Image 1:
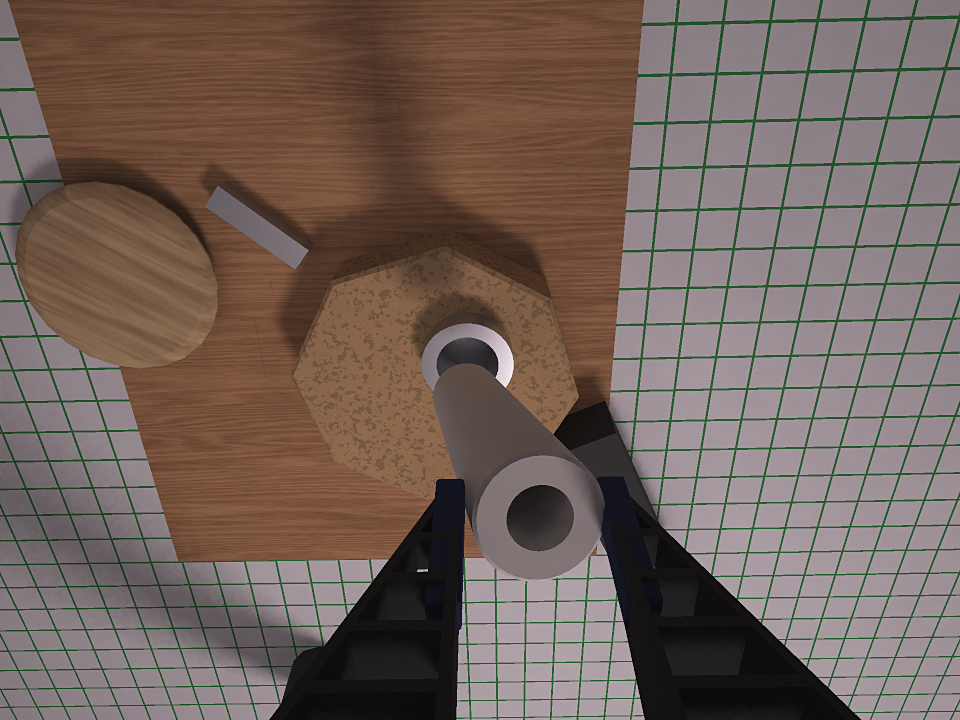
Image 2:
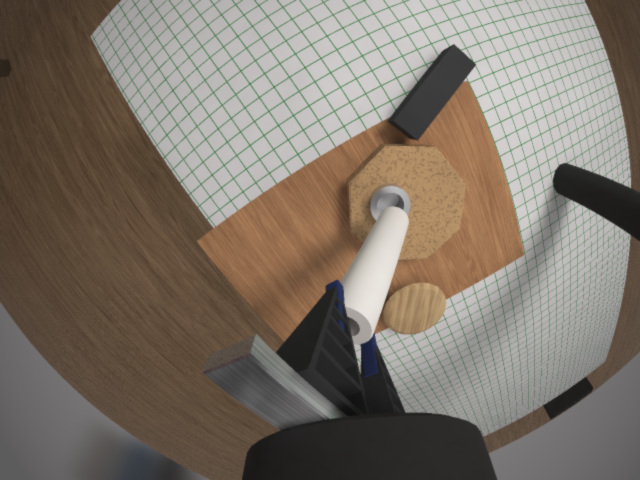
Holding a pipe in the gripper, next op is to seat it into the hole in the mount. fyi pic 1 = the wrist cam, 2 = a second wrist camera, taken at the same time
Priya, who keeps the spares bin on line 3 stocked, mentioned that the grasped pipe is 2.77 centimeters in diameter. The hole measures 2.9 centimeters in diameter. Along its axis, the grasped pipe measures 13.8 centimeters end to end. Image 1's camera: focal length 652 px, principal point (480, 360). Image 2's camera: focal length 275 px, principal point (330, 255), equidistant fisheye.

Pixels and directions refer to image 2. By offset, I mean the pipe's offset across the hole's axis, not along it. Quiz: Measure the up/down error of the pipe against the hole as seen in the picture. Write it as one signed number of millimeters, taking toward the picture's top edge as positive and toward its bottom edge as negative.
-2.5 mm

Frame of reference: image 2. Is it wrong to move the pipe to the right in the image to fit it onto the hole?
No

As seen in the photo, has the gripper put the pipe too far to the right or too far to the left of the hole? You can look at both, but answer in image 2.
It has put it too far to the left.

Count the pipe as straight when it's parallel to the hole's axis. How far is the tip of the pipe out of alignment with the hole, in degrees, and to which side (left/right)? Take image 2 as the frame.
21 degrees, right

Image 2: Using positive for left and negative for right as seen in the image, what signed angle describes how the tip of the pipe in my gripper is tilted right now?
-21°

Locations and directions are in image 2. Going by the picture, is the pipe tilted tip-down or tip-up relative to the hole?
tip-up
